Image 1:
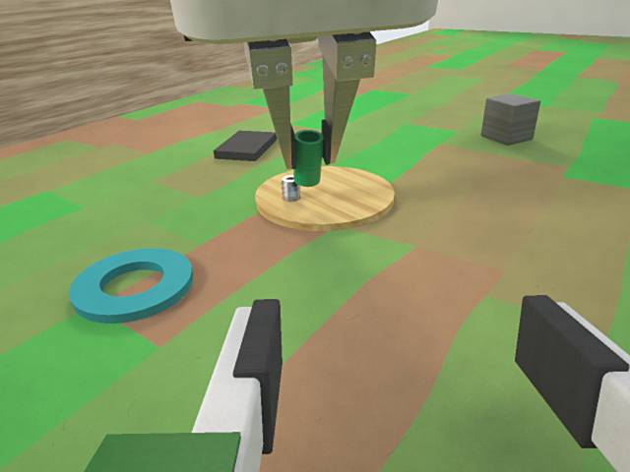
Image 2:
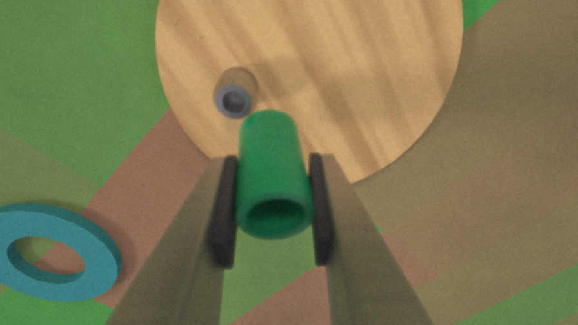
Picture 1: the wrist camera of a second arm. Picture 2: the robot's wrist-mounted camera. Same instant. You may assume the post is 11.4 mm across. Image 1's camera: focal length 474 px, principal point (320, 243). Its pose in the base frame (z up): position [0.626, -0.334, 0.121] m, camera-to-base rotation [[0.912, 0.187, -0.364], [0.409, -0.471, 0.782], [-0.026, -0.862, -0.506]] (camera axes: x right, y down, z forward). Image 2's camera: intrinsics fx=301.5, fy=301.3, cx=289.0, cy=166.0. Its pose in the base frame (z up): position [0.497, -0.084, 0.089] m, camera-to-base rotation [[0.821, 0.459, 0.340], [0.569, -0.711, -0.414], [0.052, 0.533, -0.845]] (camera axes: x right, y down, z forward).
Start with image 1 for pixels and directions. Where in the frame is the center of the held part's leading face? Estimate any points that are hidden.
(306, 179)
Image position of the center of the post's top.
(290, 178)
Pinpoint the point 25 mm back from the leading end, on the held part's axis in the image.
(309, 139)
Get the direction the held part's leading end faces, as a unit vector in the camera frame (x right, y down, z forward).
[-0.06, 0.75, 0.66]
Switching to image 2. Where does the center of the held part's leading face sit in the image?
(268, 133)
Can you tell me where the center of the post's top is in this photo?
(233, 102)
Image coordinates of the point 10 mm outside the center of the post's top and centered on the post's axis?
(229, 118)
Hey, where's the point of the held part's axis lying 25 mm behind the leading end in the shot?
(275, 210)
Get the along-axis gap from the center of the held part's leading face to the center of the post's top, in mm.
1.7 mm
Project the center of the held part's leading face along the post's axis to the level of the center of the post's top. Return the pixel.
(268, 131)
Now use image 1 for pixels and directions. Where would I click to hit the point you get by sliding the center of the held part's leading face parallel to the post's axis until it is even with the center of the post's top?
(307, 182)
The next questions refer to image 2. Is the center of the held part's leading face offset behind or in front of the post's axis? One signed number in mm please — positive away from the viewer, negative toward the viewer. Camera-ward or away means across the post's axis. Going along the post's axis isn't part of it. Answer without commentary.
6.3
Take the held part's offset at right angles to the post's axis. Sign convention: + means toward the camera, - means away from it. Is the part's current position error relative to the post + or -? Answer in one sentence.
The error is -.
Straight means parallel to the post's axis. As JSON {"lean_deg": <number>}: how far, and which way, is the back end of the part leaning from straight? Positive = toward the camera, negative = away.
{"lean_deg": -10.6}
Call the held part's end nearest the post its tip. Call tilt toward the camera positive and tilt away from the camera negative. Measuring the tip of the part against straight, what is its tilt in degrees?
+10.6°
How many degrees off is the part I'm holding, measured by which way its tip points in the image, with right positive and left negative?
-5.2°
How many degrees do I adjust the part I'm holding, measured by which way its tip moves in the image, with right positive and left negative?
5.2°
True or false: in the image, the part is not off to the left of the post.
True
